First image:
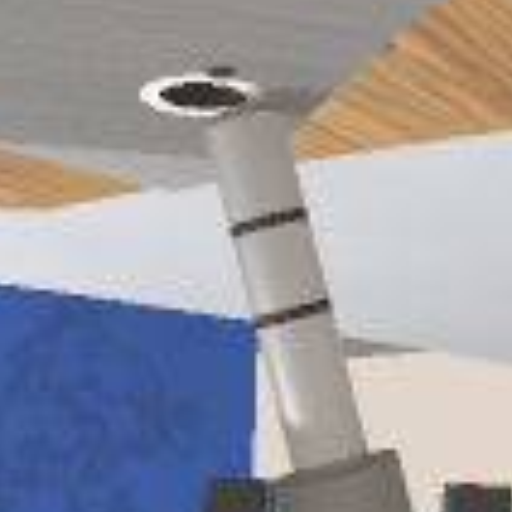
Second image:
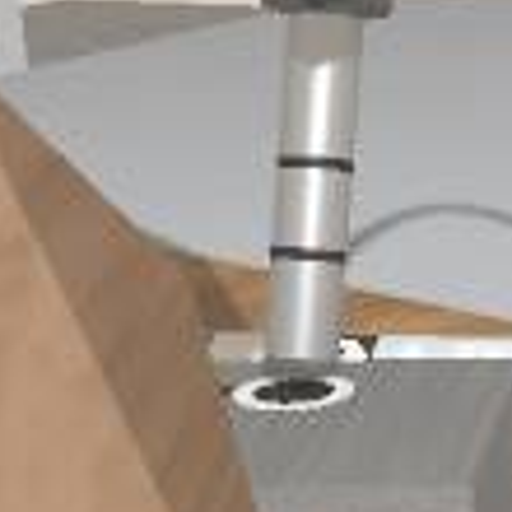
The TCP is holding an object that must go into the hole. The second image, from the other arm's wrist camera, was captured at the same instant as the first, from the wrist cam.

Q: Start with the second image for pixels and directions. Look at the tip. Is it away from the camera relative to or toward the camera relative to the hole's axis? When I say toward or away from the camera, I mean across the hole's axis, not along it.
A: Away

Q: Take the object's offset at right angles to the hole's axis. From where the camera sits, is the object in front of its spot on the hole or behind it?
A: behind

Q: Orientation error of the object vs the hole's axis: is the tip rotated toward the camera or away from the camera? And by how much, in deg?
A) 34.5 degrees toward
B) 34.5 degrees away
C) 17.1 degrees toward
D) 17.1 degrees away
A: C

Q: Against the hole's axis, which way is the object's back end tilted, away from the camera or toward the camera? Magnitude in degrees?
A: Away, 17.1 degrees

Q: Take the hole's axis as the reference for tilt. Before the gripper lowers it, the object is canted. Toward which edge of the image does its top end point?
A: Right

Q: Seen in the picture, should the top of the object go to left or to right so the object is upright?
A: left
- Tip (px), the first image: (239, 110)
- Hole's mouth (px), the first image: (203, 96)
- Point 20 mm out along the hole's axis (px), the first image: (191, 343)
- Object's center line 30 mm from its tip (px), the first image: (332, 468)
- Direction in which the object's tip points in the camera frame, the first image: [-0.24, -0.95, -0.22]
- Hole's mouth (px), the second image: (293, 391)
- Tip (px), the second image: (300, 371)
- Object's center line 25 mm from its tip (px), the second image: (322, 69)
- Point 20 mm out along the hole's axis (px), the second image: (276, 150)
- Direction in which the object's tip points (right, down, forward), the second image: [-0.07, 1.00, 0.06]
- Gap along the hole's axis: 0.9 mm
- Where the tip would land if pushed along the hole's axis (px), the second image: (300, 381)
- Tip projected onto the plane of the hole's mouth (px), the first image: (240, 100)

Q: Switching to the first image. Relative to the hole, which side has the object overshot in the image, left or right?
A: Right

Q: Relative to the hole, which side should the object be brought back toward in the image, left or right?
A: Left
